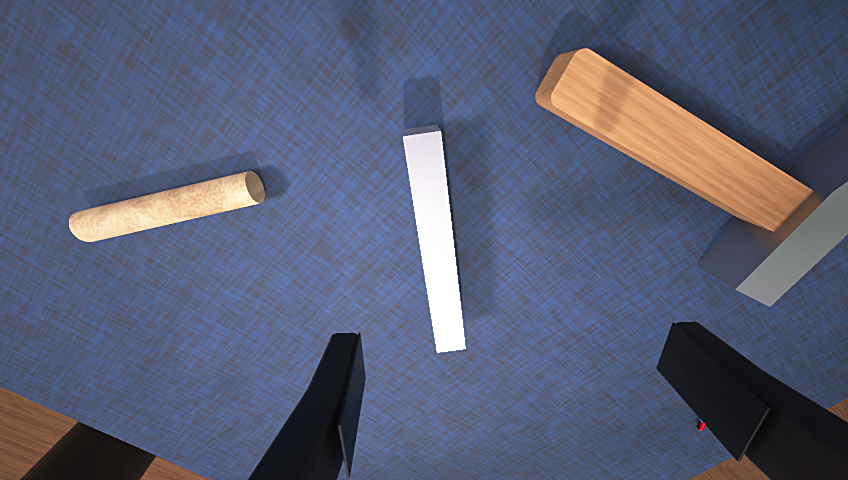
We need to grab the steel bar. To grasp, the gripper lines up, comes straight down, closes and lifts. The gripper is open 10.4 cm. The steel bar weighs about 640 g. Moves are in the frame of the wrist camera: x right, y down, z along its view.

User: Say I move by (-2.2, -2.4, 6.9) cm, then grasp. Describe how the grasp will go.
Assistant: The fingers miss it, and close on air.

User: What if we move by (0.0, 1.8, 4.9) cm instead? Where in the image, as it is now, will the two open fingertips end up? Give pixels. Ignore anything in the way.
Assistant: (381, 358) and (592, 351)

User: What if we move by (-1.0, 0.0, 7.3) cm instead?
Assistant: (368, 310) and (552, 305)
